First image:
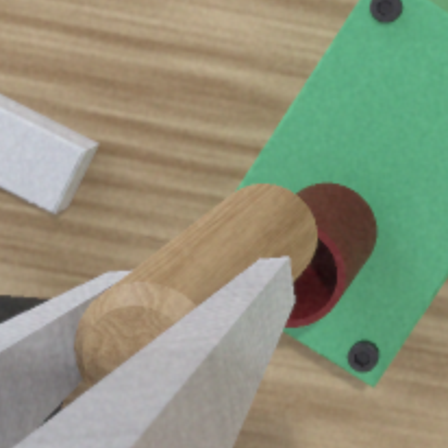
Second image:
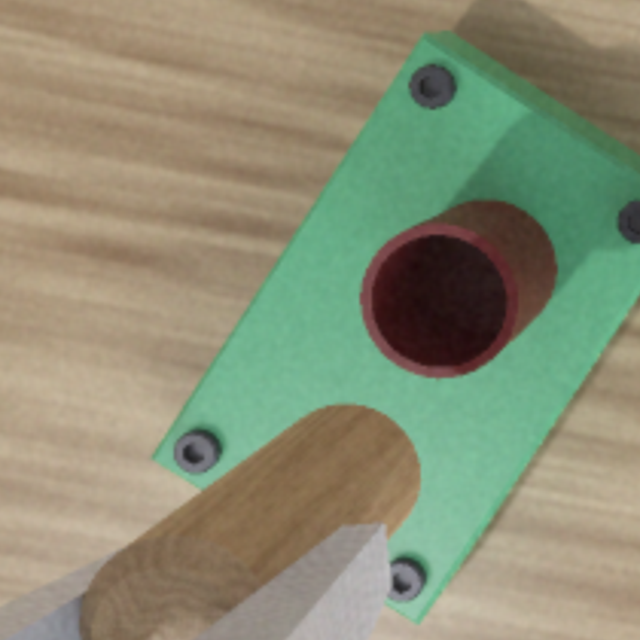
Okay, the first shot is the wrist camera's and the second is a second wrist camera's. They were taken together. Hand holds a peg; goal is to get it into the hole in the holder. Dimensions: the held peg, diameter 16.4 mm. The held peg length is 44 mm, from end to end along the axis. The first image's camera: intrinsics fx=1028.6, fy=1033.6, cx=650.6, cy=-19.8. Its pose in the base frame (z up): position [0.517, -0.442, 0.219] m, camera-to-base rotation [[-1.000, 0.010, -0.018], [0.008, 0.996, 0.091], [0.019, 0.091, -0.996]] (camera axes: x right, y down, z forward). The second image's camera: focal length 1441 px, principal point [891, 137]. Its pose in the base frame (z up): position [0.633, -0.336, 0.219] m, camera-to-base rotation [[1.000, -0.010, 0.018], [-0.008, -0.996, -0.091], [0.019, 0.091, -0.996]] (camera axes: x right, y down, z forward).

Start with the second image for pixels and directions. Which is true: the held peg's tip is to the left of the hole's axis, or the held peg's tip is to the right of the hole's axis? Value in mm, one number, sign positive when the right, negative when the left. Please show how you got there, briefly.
Leading end at [353, 469], hole at [439, 301]
Gap along the axis ≈ 20.6 mm
Pushed straight in, it lands at [410, 417]
Its miss has a component of 31.9 px to the left
Scale that way ≈ 7.92 px/mm
Offset = 31.9 / 7.92 = 4.0 mm
Answer: -4.0
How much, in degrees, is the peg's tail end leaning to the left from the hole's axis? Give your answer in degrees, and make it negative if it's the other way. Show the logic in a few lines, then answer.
Leading end at [353, 469]
30 mm back along its center line: [239, 573]
If it were straight, that would be at [239, 573]
The difference has a component of 0.0 px to the left
At about 10.89 px/mm, that's 0.0 / 10.89 = 0.0 mm
Its tail end leans asin(0.0 / 30) = 0° that way
Answer: 0
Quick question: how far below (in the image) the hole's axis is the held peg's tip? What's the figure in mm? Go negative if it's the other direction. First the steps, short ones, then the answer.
Leading end at [353, 469], hole at [439, 301]
Gap along the axis ≈ 20.6 mm
Pushed straight in, it lands at [410, 417]
Its miss has a component of 116.0 px toward the bottom of the picture
Scale that way ≈ 7.73 px/mm
Offset = 116.0 / 7.73 = 15.0 mm
Answer: 15.0
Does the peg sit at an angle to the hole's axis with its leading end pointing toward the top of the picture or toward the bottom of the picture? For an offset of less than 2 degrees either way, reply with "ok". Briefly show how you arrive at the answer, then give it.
Leading end at [353, 469]
30 mm back along its center line: [239, 573]
If it were straight, that would be at [239, 573]
The difference has a component of 0.0 px toward the top of the picture
At about 10.47 px/mm, that's 0.0 / 10.47 = 0.0 mm
Its tail end leans asin(0.0 / 30) = 0° that way
Answer: ok
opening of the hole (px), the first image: [289, 274]
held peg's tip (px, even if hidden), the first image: [269, 230]
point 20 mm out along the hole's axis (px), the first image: [248, 320]
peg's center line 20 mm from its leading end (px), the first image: [219, 278]
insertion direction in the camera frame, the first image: [-0.02, -0.09, 1.00]
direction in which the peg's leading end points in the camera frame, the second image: [-0.02, -0.09, 1.00]
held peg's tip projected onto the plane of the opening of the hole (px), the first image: [309, 192]
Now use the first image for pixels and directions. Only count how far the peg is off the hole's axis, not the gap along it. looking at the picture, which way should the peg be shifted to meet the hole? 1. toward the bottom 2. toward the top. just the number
1
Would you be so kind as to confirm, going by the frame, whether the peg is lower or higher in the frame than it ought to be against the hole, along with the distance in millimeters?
Higher, 15.0 mm
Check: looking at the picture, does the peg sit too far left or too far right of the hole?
Too far right
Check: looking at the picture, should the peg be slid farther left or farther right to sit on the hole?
Farther left
